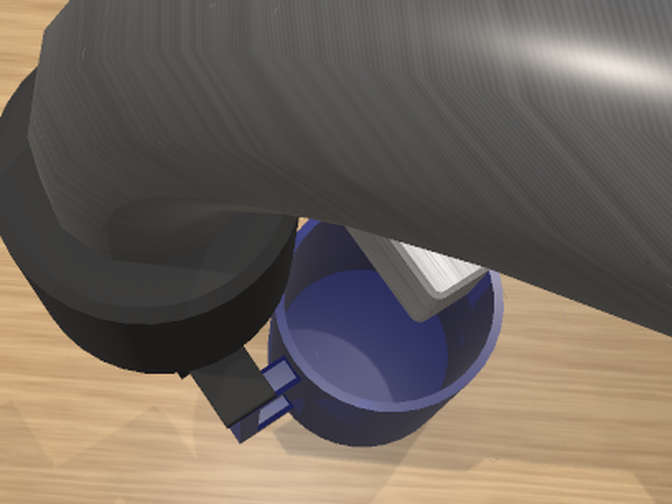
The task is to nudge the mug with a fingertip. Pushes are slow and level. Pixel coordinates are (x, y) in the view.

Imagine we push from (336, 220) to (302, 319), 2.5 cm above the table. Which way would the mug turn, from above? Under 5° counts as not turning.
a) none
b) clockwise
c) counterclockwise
c
